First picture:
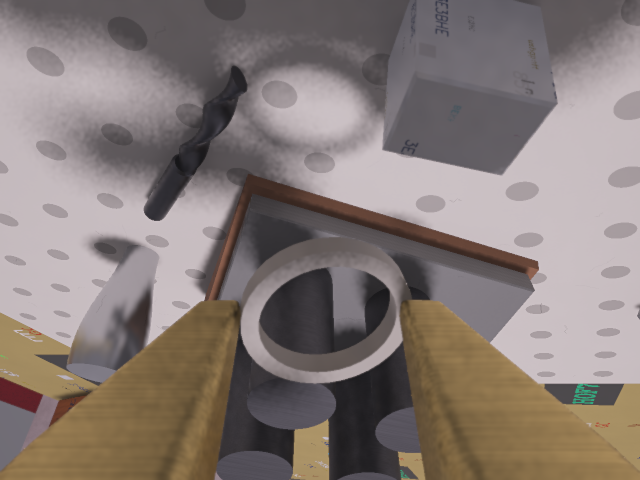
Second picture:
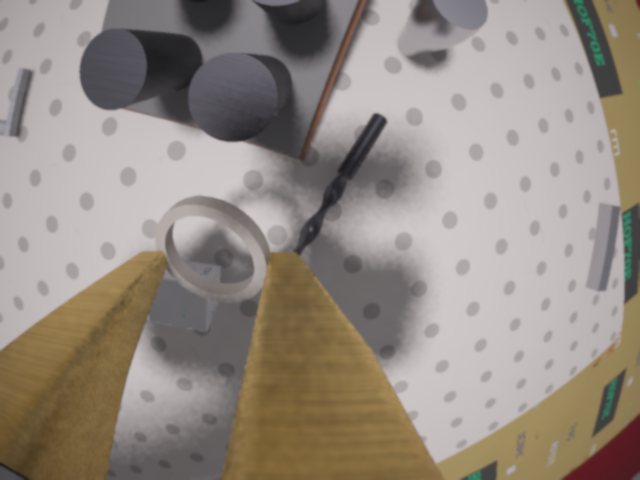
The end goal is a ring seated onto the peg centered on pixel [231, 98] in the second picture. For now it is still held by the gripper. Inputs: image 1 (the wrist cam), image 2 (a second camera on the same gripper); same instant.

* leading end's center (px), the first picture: (324,306)
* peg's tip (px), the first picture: (291,404)
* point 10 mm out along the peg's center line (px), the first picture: (289,443)
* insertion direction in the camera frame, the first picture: [0.00, -0.62, 0.78]
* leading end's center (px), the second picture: (214,247)
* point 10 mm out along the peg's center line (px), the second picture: (219,104)
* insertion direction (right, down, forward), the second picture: [0.00, -0.51, 0.86]
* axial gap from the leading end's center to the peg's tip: 4.0 mm
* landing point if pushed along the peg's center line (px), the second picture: (218,240)
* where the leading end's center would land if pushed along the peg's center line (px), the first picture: (324,291)

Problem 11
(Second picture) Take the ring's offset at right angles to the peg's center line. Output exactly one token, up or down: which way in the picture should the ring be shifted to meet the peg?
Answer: up

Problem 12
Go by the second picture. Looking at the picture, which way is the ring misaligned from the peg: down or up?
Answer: Down

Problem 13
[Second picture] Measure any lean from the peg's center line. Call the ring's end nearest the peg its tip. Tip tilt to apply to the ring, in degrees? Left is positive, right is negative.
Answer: +8.3°

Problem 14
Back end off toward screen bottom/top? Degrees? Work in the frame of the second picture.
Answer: Toward screen bottom, 4.8°

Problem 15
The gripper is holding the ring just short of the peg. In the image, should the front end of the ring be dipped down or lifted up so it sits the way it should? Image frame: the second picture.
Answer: down

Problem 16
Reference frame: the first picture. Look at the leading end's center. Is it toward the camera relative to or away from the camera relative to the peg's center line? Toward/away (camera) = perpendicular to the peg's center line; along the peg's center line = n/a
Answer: toward

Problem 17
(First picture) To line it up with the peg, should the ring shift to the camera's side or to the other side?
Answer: the other side
